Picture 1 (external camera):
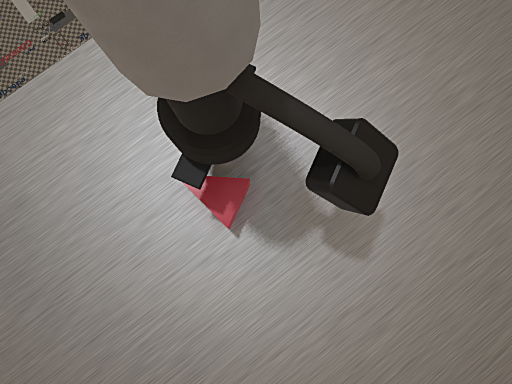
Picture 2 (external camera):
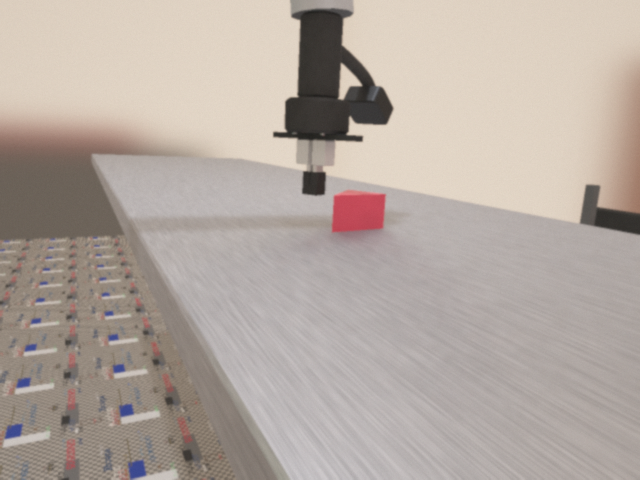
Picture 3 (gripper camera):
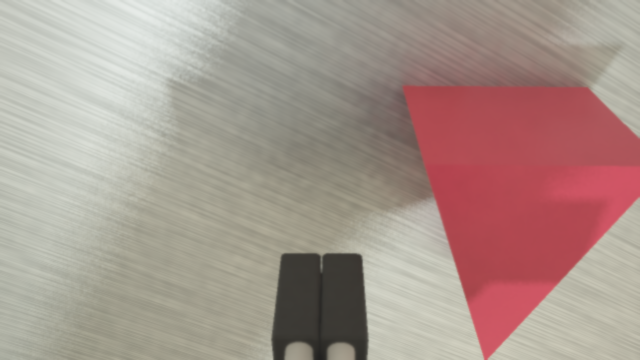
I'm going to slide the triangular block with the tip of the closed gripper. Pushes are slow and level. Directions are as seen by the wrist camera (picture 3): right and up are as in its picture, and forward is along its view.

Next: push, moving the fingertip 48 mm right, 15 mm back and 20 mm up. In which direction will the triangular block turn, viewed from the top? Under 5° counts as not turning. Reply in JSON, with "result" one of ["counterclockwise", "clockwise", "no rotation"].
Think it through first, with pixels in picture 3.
The push goes from [321, 277] to [555, 195].
In picture 3, it goes mostly right.
The center of mass is at [497, 195]. Projected to the push's height, it's at [513, 229].
The push's line passes above the center of mass.
Pushing right, above the center of mass, turns it clockwise.
Answer: {"result": "clockwise"}
